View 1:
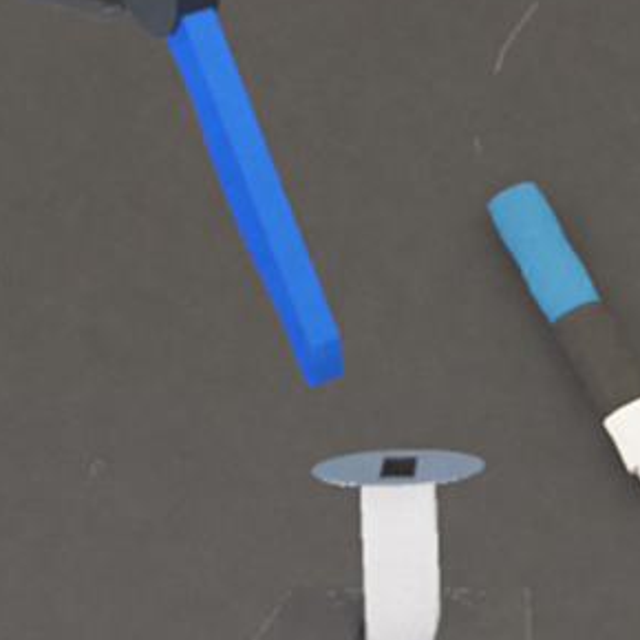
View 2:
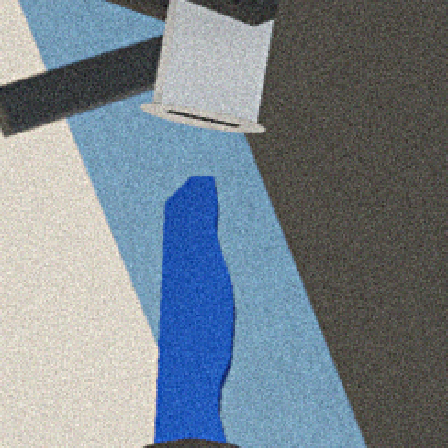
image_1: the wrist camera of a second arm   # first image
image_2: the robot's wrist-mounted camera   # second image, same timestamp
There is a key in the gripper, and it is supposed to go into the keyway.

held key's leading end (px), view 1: (325,380)
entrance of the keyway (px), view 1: (398,467)
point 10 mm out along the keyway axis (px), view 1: (394,342)
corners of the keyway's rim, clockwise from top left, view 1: (383,457), (418,456), (414,478), (378,479)
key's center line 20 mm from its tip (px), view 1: (231,136)
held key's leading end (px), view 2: (203,179)
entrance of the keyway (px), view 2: (203,118)
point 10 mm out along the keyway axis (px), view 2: (188,208)
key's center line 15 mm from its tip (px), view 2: (198,313)
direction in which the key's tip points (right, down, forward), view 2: [-0.01, -0.95, 0.31]
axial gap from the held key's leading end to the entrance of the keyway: 7.2 mm
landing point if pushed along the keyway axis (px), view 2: (214,113)
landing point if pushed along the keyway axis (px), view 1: (329,469)
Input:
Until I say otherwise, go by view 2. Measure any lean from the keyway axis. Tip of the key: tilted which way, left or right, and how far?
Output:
6° to the left
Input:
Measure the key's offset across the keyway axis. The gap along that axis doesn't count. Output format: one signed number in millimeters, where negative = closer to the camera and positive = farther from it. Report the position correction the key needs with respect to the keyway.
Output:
5.3
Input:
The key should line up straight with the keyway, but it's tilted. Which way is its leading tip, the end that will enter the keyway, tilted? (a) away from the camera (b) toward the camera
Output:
a
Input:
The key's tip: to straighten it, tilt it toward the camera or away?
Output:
Toward, by 18°.
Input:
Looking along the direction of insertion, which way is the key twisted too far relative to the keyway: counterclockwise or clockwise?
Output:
counterclockwise
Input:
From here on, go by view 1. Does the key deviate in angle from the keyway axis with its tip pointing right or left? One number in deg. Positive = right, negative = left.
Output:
18
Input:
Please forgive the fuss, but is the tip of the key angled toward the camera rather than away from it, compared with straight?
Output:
Yes
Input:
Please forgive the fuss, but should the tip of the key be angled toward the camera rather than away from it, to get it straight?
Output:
No
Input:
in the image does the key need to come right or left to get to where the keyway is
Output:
right
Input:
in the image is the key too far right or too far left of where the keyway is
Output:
too far left
